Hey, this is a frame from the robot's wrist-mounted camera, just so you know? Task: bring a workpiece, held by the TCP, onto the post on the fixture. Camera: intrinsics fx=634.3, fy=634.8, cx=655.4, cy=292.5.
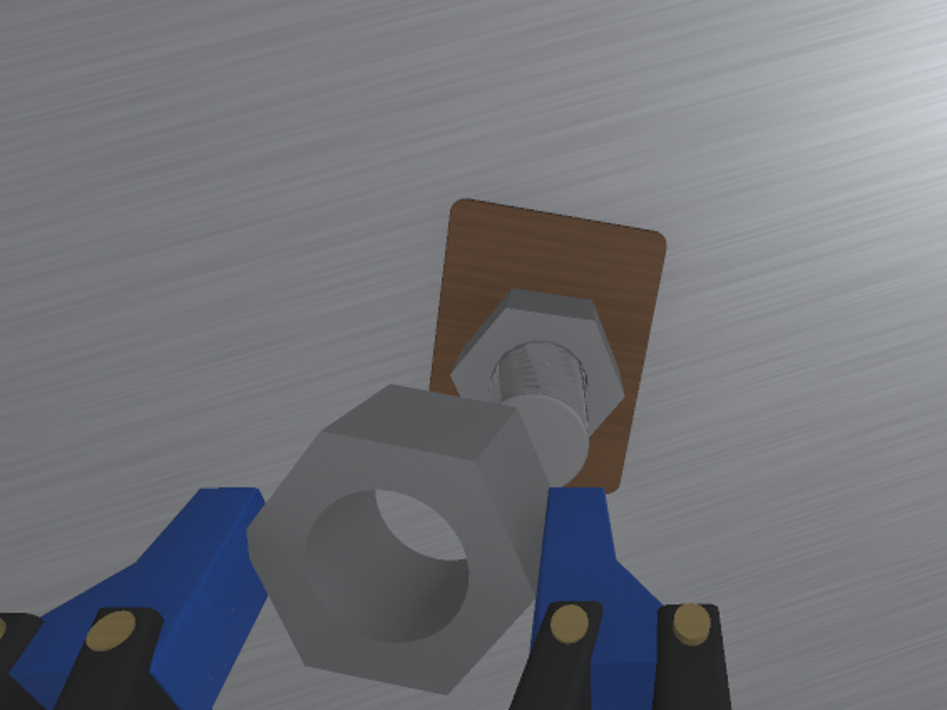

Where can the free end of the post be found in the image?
(532, 447)

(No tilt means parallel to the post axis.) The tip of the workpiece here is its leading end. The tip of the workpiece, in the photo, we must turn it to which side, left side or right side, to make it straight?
left

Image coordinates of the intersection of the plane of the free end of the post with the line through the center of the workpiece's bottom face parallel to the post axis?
(459, 448)

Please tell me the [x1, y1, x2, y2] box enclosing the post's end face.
[478, 398, 585, 494]

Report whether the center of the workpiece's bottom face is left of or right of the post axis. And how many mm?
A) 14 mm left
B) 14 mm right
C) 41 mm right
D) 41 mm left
A

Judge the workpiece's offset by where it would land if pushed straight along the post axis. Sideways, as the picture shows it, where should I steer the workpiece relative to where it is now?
Further right

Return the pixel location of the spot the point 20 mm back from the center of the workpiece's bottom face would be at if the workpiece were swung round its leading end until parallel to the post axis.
(417, 573)

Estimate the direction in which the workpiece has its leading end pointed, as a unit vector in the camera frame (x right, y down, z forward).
[0.07, -0.19, 0.98]

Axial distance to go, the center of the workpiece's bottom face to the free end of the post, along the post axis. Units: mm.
18 mm

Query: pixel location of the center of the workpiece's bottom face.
(442, 497)
